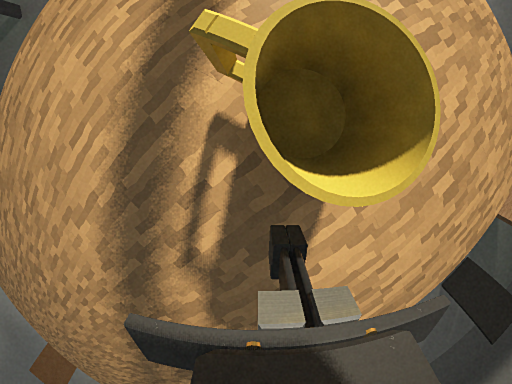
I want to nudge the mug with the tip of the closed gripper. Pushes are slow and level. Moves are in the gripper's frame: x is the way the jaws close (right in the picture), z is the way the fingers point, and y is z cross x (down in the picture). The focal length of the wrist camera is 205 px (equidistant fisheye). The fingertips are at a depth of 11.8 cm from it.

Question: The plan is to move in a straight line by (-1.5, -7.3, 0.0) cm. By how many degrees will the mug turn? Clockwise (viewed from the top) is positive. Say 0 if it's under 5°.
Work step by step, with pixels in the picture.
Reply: The push goes from (283, 241) to (260, 110).
In the picture, it goes mostly up.
The center of mass is at (308, 101). Projected to the push's height, it's at (313, 99).
The push's line passes left of the center of mass.
Pushing up, left of the center of mass, turns it clockwise.
Answer: 30

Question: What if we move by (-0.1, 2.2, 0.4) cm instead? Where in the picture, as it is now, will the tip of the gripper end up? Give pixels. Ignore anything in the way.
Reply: (278, 266)

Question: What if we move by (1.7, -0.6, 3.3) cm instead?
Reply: (301, 211)

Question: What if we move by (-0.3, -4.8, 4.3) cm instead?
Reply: (275, 151)

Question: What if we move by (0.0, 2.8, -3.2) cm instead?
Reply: (285, 313)

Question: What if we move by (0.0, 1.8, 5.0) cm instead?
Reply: (275, 228)

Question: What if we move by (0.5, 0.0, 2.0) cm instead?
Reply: (287, 226)

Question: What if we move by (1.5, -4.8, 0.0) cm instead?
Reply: (317, 160)
